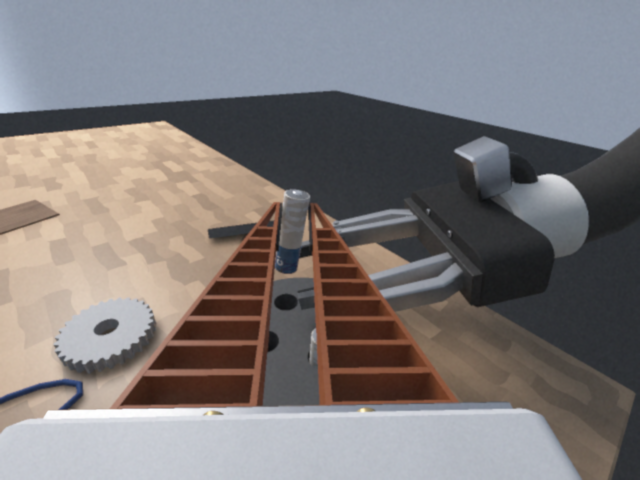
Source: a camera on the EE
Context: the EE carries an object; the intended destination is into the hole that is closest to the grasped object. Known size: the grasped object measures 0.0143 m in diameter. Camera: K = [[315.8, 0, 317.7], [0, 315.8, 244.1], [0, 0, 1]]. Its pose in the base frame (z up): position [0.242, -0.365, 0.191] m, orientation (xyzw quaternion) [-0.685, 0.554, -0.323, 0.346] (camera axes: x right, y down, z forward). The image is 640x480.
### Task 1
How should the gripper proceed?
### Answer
Tilt the object's rear end 7.0 degrees left and 3.1 degrees to the near side, pivoting on its bottom. Shift the object 5.6 mm to the far side. Then guide it straight in.
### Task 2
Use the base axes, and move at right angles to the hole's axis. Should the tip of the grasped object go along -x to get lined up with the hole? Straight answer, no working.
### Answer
no
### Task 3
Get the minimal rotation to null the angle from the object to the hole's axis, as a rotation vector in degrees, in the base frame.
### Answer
[-6, -5, 0]
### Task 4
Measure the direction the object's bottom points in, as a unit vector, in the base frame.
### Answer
[-0.08, 0.10, -0.99]
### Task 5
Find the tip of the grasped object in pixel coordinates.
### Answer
(286, 267)
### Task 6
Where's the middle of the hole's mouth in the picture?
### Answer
(286, 301)
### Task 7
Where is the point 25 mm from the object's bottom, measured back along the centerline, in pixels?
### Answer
(291, 233)
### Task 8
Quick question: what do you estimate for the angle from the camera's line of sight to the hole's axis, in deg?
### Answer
46.0
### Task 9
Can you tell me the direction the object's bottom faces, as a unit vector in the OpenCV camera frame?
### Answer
[-0.17, 0.85, 0.49]
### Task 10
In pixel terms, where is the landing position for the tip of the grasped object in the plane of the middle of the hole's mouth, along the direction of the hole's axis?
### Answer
(286, 307)
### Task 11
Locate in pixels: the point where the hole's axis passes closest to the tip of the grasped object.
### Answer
(286, 262)
